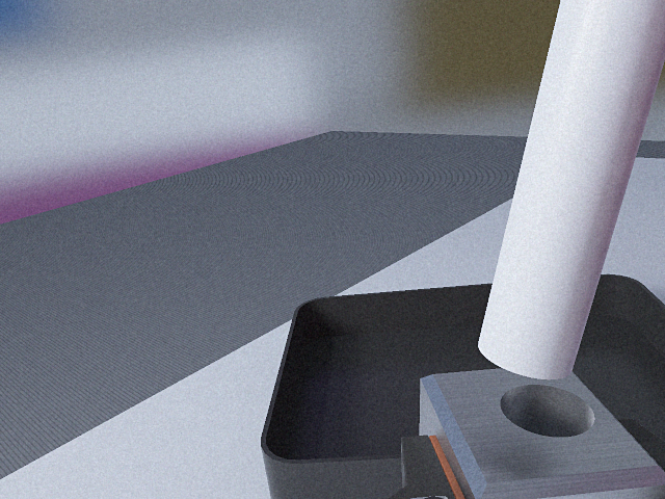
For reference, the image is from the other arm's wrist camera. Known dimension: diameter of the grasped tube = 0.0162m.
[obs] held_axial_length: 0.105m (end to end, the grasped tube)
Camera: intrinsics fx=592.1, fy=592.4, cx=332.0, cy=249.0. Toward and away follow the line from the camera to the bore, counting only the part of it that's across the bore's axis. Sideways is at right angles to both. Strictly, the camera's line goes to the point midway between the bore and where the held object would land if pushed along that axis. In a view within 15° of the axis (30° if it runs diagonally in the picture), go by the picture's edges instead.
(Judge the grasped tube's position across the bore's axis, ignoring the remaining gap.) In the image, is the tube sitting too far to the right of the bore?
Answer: No
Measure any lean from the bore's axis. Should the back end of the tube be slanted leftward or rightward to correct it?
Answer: It should be slanted leftward.
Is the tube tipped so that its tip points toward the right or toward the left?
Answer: Its tip points toward the left.
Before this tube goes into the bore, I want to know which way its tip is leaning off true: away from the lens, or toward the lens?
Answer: Toward the lens
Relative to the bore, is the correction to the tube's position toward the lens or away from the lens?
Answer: Away from the lens
